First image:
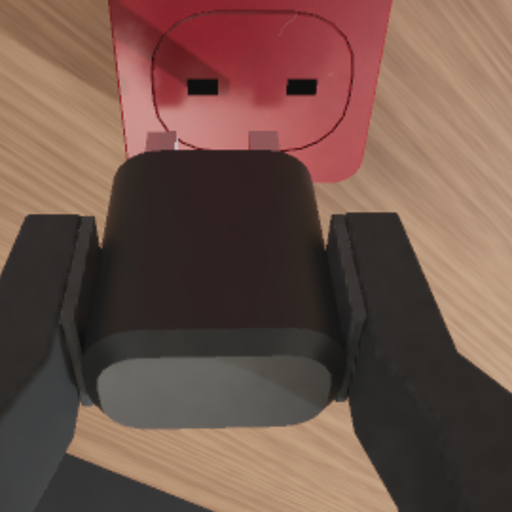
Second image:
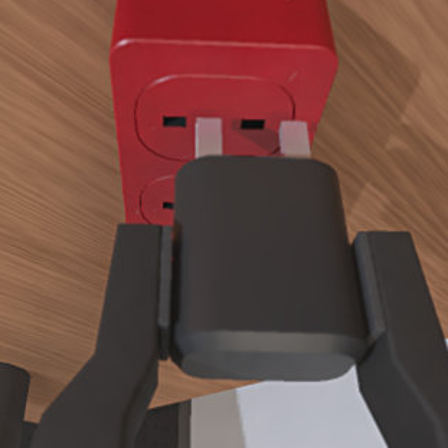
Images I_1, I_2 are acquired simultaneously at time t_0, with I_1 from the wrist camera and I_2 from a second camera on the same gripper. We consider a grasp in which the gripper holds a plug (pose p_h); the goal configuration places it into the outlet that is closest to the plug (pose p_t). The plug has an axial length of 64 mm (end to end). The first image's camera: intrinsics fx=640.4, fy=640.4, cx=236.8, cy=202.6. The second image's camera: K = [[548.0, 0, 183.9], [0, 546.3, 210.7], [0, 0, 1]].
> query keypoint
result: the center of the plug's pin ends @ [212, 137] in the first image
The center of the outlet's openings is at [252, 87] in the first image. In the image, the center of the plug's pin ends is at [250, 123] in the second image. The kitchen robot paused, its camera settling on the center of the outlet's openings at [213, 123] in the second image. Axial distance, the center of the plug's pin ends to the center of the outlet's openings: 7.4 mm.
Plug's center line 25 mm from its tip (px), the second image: [255, 202]
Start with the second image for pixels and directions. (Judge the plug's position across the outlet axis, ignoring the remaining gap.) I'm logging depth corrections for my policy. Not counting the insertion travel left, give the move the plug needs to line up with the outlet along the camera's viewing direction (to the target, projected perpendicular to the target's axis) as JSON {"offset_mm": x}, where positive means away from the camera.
{"offset_mm": 7}
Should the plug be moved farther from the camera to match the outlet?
Yes
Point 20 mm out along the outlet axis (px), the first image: [257, 139]
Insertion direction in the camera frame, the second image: [0.02, -0.84, 0.55]
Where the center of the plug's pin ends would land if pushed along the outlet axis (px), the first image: [212, 118]
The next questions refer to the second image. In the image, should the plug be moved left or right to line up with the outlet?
Left
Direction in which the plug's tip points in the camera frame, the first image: [-0.03, -0.66, 0.75]
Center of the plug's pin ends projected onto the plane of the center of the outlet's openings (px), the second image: [248, 103]
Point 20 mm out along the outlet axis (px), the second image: [214, 180]
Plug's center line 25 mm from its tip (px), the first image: [213, 213]
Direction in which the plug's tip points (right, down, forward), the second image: [0.02, -0.84, 0.55]
